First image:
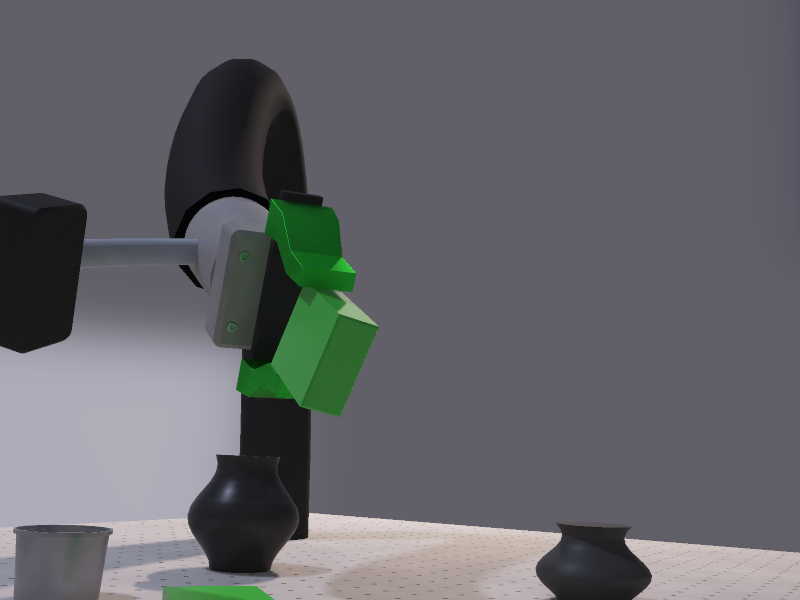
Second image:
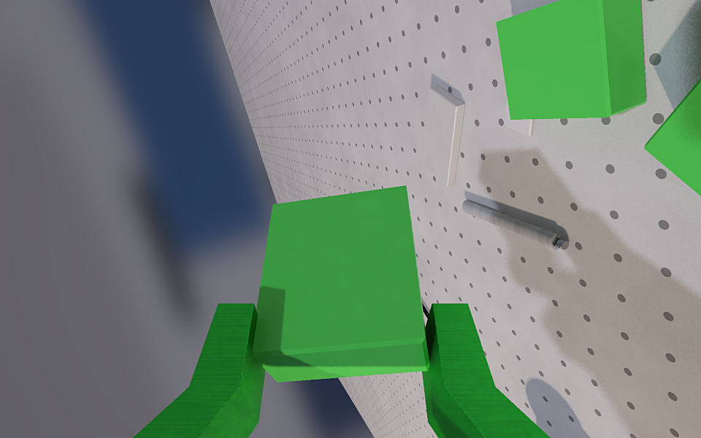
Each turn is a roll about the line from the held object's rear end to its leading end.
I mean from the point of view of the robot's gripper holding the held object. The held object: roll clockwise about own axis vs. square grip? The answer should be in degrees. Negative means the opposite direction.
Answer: -12

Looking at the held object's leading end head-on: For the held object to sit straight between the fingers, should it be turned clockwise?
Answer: no

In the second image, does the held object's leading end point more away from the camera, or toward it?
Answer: away

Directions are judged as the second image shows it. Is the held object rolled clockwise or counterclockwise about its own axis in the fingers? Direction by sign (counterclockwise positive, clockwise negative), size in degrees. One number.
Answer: 12
